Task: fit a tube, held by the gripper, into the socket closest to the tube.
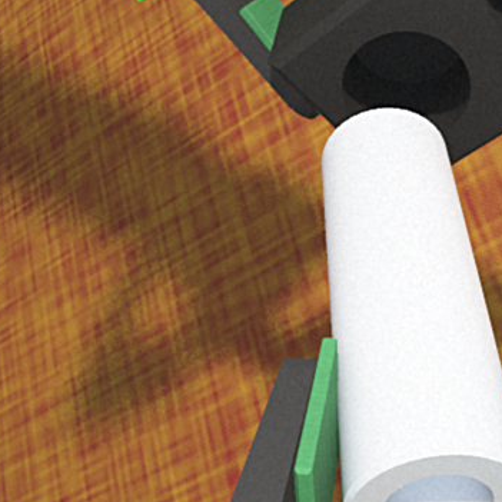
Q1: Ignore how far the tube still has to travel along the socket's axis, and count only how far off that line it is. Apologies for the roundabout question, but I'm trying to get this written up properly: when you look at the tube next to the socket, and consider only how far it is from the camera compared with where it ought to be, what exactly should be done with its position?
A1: Move it closer to the camera
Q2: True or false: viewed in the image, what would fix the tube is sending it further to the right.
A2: True
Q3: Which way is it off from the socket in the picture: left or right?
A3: Left
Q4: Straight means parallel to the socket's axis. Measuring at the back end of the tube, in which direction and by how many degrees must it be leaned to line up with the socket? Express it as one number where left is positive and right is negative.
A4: +8°
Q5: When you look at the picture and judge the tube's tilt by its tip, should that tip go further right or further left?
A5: The tip should go further right.
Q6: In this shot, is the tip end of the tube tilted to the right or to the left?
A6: It's tilted to the left.
